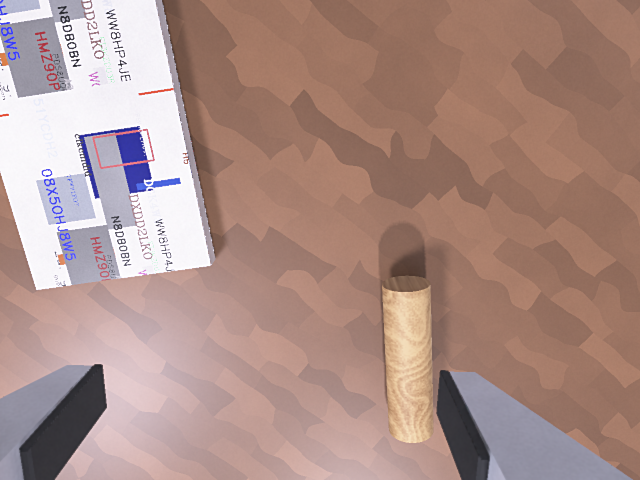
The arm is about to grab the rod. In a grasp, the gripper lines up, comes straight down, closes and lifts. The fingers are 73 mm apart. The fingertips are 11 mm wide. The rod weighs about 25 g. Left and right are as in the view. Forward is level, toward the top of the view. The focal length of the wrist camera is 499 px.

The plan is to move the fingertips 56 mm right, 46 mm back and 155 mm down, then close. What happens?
It's held firmly, and lifts cleanly.

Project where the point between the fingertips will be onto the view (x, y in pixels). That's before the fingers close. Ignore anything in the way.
[404, 309]

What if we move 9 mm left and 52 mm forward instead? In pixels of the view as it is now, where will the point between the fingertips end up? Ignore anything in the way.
[221, 148]

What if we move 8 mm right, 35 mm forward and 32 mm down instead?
[309, 203]

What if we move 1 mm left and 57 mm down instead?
[286, 295]

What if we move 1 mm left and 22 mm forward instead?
[263, 295]

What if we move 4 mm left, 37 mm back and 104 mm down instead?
[286, 337]

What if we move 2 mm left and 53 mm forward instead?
[256, 145]

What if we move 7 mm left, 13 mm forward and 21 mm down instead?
[251, 300]
